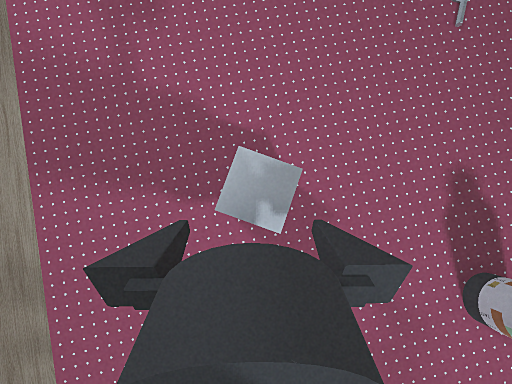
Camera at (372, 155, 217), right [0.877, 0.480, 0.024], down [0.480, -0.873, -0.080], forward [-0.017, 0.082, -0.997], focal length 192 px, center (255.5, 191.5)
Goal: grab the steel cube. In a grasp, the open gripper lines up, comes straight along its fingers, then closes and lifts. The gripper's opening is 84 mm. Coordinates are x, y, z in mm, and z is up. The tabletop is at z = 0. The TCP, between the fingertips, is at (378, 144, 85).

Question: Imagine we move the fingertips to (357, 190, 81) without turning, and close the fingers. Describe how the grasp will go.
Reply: The fingers miss it, and close on air.

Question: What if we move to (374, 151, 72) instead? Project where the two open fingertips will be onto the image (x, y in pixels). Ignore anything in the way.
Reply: (194, 213) and (306, 213)

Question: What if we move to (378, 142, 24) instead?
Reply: (207, 221) and (292, 221)
